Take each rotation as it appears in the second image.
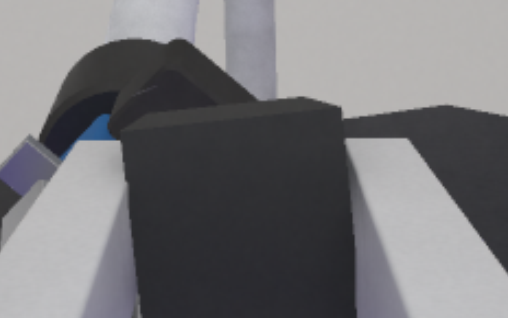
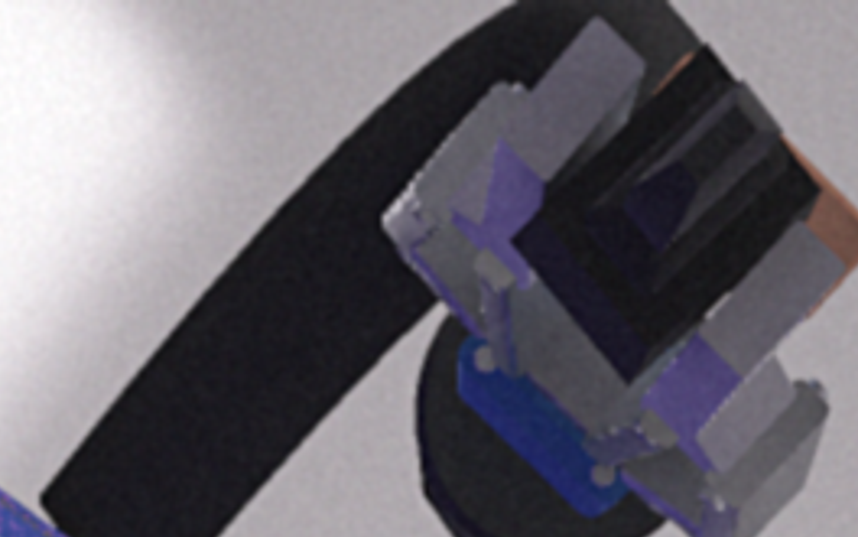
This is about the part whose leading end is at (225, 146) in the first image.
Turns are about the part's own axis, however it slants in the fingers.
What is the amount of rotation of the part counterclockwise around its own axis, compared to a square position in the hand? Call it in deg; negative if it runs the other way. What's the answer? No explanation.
-5

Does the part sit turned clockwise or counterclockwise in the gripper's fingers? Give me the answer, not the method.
clockwise
